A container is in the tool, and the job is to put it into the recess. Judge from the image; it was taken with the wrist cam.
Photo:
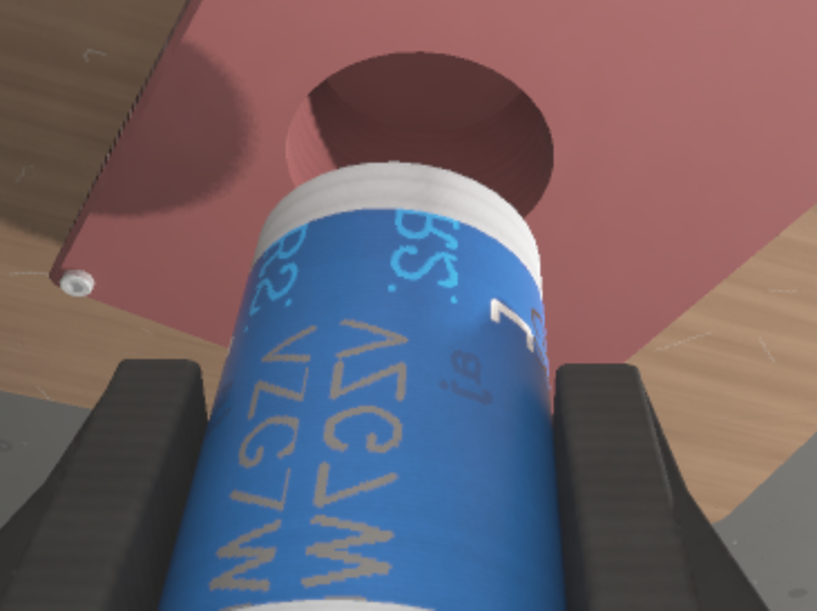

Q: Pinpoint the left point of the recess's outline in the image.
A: [286, 153]

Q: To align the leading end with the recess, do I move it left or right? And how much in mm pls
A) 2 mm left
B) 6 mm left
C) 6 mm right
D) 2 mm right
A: D

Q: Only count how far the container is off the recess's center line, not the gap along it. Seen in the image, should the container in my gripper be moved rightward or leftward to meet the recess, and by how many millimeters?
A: Rightward, 2 mm

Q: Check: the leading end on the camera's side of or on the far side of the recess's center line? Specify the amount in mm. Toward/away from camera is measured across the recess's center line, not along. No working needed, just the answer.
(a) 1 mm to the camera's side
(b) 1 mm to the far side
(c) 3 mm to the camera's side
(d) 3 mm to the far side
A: b

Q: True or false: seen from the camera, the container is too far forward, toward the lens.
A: False

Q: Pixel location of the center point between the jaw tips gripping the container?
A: [380, 438]

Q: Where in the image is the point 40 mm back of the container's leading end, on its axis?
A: [375, 509]

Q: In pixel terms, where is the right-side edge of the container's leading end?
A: [524, 267]

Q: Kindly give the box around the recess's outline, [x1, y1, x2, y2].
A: [286, 52, 553, 253]

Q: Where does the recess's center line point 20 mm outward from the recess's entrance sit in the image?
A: [415, 246]

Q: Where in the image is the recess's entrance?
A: [420, 161]

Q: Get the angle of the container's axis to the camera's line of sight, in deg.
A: 47 degrees

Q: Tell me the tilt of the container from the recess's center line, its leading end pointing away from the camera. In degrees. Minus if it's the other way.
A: 1

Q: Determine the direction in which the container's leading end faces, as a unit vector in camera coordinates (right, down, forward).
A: [0.02, -0.58, 0.81]

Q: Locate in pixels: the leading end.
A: [399, 259]

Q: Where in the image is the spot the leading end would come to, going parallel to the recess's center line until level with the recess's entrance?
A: [406, 165]

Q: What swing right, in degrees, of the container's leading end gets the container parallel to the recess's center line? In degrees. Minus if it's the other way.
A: -1

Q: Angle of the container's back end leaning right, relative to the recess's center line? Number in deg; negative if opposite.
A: -1
